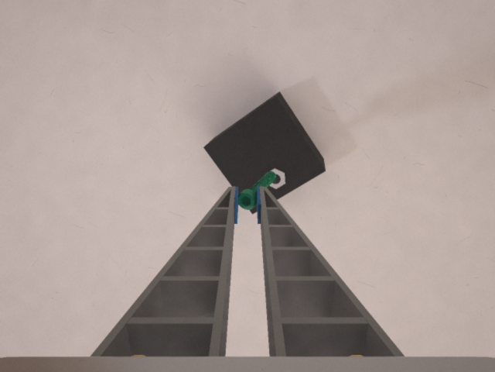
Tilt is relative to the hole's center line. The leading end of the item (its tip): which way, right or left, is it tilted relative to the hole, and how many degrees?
Right, 11.6°
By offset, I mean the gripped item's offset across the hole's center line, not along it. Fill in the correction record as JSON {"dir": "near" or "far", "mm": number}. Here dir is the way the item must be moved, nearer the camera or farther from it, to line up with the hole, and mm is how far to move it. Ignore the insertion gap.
{"dir": "far", "mm": 11.3}
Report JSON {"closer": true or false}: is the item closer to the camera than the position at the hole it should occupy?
{"closer": true}
